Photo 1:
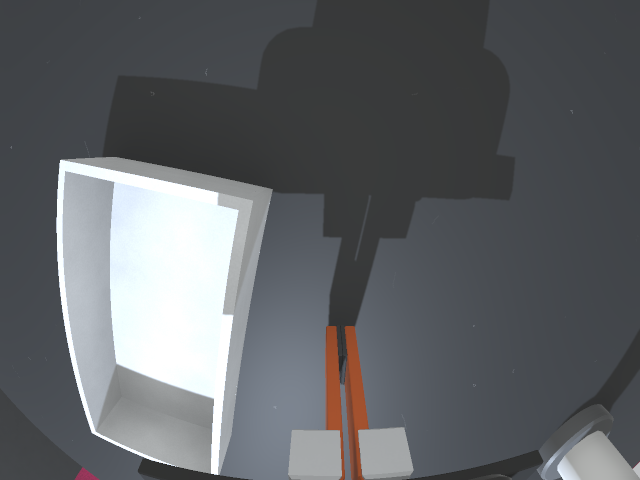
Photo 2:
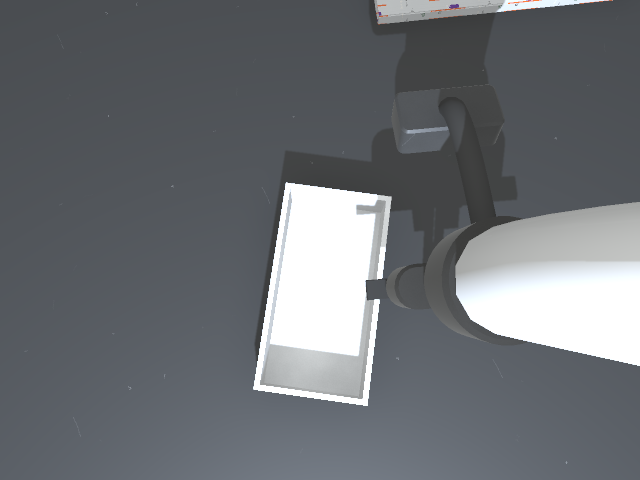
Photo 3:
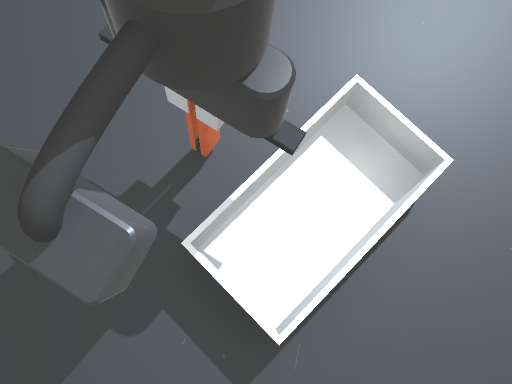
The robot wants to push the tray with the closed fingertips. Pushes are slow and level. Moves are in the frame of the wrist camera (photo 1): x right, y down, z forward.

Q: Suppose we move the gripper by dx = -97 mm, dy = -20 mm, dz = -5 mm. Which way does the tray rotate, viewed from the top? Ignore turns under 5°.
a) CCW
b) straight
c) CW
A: a
